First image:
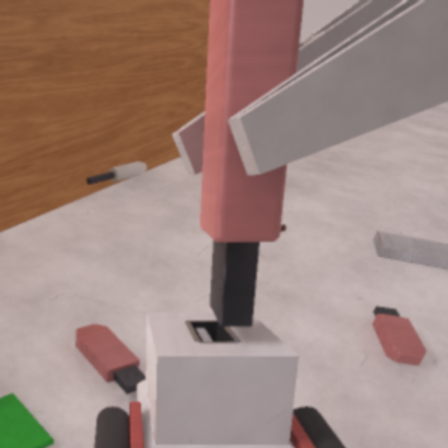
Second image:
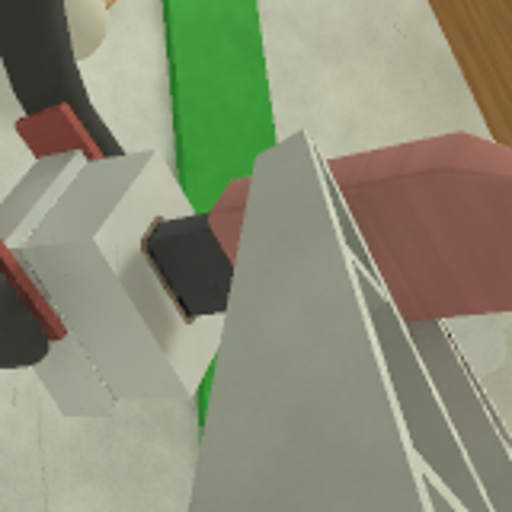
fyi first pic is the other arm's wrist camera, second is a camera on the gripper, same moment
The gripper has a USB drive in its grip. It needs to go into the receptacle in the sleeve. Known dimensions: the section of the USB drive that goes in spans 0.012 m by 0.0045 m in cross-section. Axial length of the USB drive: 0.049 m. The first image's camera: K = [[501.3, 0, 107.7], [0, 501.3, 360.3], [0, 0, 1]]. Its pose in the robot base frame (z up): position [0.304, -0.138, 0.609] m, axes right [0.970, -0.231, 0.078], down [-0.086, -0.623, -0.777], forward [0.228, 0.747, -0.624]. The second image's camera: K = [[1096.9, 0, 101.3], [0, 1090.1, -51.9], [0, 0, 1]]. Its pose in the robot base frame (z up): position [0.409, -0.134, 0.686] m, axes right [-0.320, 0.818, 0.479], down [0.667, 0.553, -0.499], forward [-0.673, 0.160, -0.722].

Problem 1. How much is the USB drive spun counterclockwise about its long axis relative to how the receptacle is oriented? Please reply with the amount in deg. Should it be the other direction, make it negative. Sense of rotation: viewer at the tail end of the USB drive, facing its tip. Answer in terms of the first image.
-2
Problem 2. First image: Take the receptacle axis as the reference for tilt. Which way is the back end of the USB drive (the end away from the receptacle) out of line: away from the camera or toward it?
Toward it
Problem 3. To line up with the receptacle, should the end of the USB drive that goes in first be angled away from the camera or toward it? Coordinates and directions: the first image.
toward
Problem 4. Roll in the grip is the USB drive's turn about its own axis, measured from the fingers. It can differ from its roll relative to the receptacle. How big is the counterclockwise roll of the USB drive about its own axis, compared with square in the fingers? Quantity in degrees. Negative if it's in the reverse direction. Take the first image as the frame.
-13
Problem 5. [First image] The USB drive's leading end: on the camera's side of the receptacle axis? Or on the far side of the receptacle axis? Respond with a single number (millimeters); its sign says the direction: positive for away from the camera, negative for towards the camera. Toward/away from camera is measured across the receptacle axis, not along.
-1.4
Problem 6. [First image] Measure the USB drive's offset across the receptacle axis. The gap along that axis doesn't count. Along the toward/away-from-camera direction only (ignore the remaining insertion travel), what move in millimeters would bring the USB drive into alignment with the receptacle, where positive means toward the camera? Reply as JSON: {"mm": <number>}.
{"mm": -1.4}
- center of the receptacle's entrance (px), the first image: (210, 330)
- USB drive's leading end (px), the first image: (229, 316)
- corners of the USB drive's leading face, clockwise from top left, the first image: (209, 306), (237, 306), (253, 327), (220, 327)
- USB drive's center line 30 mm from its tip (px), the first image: (245, 92)
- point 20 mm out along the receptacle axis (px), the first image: (218, 196)
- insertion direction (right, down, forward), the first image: [0.01, 0.95, 0.31]
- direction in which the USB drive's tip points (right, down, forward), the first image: [0.02, 0.94, 0.35]
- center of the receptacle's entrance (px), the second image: (174, 269)
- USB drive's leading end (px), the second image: (176, 268)
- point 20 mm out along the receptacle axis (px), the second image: (304, 256)
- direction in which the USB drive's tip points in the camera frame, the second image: [-0.72, 0.30, 0.62]
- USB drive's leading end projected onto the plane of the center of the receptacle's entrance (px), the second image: (159, 270)
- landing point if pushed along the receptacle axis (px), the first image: (228, 333)
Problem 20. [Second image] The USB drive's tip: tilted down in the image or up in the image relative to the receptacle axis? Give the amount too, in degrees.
down, 2°
